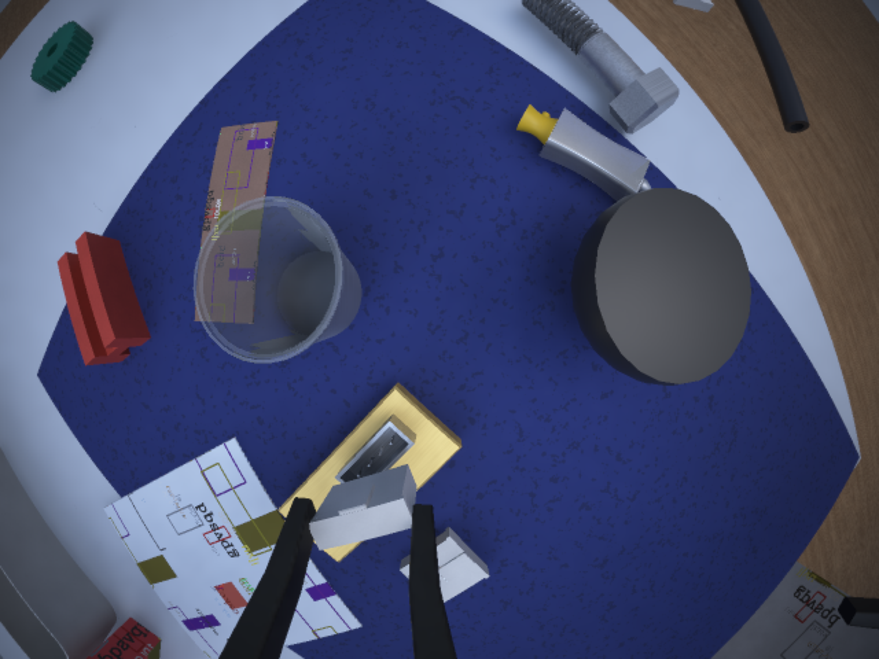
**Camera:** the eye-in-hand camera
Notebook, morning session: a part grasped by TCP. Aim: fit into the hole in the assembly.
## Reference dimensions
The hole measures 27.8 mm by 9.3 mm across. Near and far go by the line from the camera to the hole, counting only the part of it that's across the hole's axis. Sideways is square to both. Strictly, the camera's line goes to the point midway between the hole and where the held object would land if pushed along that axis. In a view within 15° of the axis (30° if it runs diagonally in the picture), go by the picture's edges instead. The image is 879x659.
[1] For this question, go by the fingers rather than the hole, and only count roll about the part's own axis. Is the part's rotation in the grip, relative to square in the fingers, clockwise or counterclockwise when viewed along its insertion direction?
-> Counterclockwise
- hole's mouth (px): [373, 461]
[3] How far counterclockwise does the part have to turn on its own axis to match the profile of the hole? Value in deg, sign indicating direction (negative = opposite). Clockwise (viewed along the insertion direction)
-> 27
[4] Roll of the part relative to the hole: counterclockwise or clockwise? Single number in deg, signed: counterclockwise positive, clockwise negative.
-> -27
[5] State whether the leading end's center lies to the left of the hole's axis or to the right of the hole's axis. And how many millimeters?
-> right, 4 mm
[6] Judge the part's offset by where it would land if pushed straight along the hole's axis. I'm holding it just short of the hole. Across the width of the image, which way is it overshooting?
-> To the right.
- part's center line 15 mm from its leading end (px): [367, 505]
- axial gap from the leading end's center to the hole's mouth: 12 mm
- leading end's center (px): [374, 486]
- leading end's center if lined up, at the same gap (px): [367, 473]
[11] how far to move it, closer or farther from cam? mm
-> closer, 3 mm
